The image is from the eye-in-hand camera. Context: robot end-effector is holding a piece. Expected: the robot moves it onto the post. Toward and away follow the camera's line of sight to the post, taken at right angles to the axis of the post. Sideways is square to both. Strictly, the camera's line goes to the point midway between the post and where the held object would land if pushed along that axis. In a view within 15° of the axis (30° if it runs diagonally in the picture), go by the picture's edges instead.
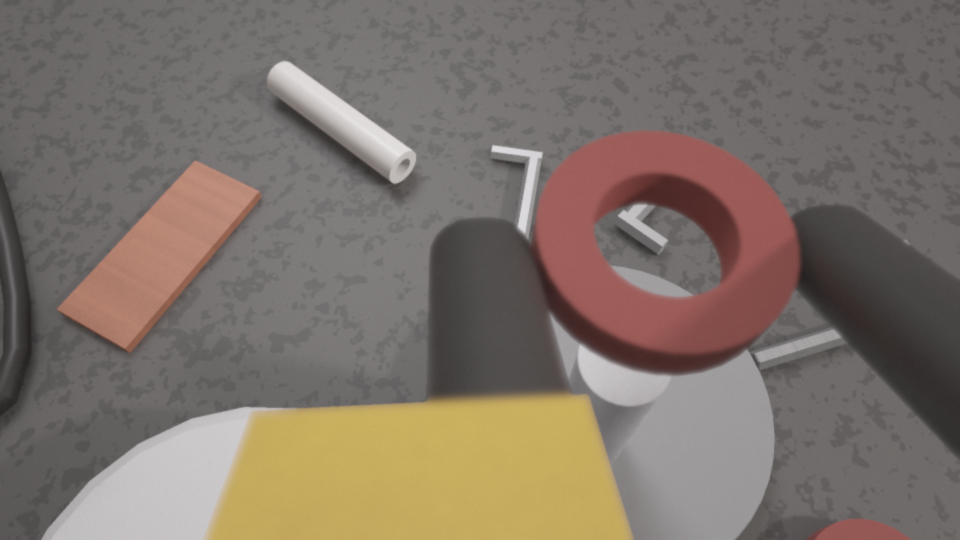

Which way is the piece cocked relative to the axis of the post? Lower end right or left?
Left
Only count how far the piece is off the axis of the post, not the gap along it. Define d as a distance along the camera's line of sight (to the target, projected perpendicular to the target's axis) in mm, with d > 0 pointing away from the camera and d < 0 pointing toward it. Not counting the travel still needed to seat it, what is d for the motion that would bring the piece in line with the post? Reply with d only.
2.5
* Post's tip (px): (625, 360)
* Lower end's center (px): (652, 260)
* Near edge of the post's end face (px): (606, 400)
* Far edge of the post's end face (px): (642, 322)
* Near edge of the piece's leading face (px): (604, 360)
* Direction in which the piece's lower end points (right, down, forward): [-0.04, 0.49, 0.87]
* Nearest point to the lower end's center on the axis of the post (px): (678, 253)
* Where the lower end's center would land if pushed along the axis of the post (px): (605, 366)
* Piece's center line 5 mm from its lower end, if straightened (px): (661, 239)
